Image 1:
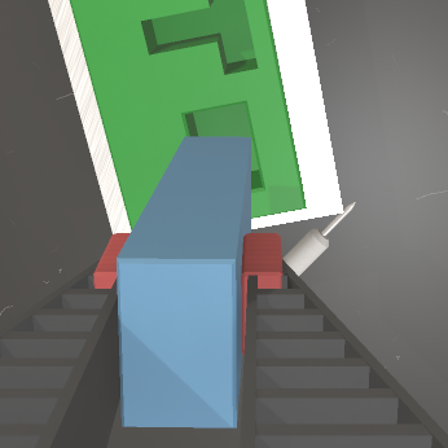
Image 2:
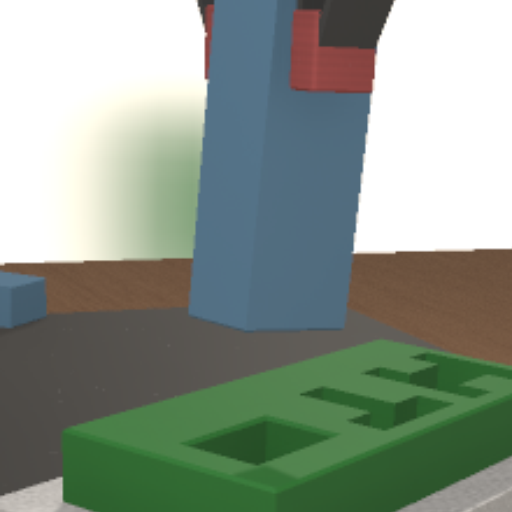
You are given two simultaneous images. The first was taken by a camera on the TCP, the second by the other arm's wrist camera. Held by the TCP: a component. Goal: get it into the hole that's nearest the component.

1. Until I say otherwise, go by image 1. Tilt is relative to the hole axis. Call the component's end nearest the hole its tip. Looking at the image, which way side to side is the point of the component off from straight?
Right
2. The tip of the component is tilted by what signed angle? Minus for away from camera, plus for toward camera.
-5°
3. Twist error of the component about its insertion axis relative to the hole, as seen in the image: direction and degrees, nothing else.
clockwise 11°
